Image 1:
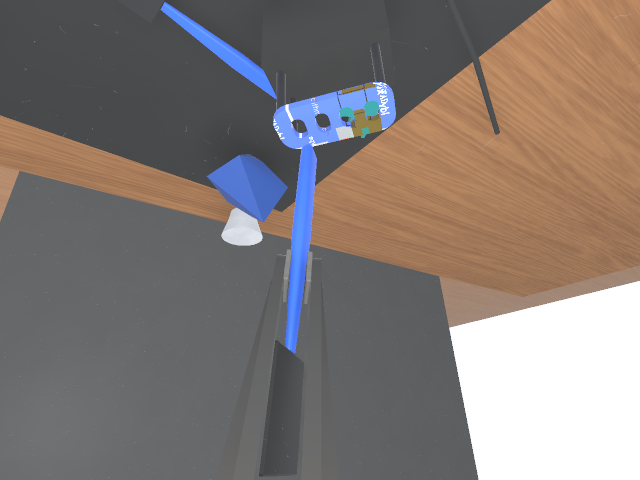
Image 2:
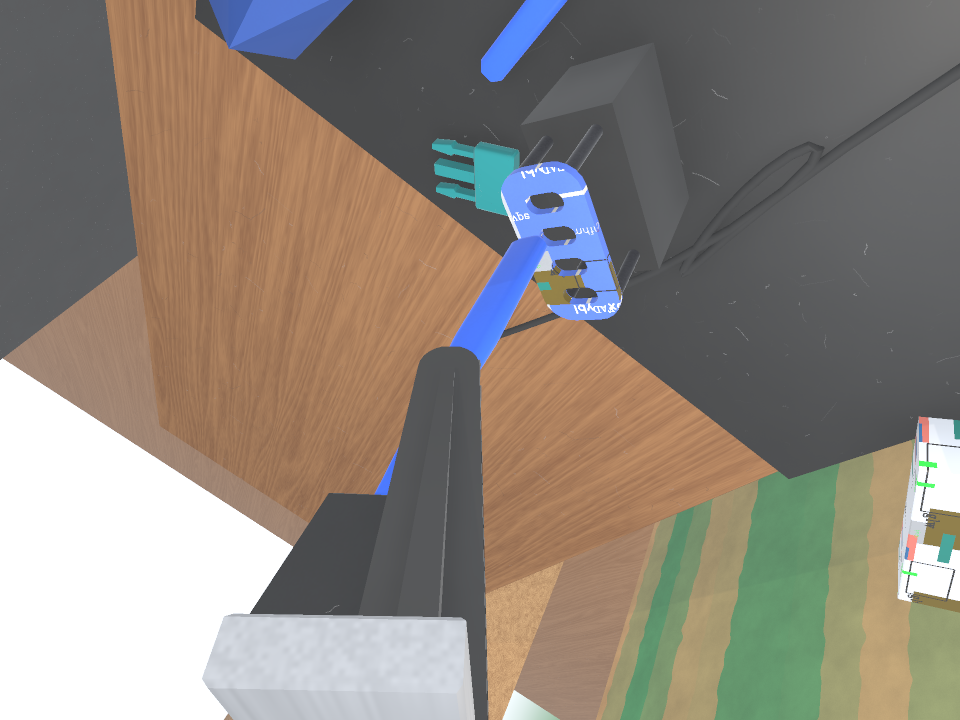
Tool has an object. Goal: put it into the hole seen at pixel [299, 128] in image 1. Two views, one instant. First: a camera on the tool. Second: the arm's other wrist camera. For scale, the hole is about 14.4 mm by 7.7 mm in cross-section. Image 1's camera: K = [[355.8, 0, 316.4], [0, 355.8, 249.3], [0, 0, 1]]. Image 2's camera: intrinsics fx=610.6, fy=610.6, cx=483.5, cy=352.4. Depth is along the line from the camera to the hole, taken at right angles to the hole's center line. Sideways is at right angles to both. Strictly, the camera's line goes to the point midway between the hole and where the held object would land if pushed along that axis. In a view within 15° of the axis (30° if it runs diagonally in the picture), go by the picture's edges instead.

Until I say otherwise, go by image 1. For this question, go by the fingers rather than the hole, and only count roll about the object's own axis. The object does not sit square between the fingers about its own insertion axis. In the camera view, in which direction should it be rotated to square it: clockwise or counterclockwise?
Clockwise
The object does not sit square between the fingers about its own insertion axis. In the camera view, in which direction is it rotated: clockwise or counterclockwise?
Counterclockwise
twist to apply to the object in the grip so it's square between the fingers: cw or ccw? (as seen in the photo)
cw
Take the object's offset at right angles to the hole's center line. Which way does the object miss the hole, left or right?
right
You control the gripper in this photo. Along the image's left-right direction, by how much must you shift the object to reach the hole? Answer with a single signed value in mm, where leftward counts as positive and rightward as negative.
+5.2 mm
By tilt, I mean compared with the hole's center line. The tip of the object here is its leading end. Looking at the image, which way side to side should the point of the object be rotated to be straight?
Left
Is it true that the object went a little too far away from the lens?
No
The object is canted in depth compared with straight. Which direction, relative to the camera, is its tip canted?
Away from the camera
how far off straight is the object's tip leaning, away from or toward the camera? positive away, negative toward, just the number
+6.1°
